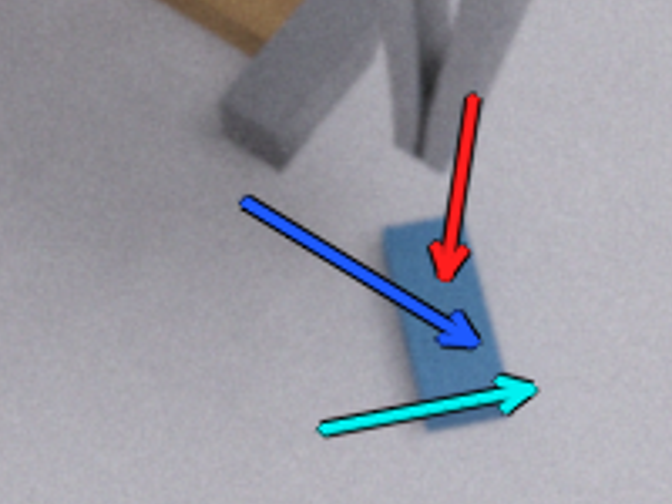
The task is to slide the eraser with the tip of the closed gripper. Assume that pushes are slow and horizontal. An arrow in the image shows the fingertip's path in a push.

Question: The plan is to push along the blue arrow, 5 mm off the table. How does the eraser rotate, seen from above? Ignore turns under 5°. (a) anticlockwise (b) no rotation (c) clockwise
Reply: c
